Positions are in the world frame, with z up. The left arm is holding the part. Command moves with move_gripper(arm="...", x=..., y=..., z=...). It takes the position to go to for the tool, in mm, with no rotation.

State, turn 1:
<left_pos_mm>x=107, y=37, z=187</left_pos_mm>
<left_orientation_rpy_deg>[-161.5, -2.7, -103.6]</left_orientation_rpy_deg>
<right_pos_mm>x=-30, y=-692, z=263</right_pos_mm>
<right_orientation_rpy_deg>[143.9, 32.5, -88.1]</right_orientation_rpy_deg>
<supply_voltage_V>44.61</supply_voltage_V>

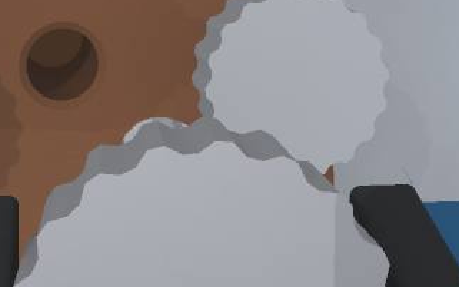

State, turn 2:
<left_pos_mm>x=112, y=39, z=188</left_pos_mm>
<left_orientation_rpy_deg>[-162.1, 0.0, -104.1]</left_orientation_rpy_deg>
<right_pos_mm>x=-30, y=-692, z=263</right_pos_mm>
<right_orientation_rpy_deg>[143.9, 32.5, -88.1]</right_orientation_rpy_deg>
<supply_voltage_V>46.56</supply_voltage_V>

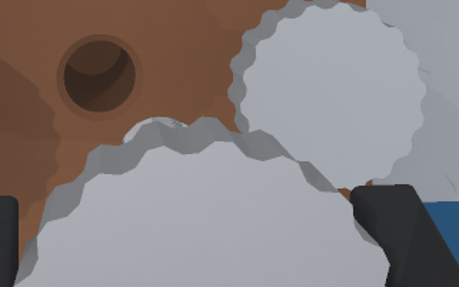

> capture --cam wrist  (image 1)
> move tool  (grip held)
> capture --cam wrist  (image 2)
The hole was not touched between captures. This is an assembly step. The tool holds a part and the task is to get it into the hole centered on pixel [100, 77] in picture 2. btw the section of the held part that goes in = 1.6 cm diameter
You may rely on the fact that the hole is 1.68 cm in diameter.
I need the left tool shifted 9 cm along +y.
move_gripper(arm="left", x=112, y=129, z=188)
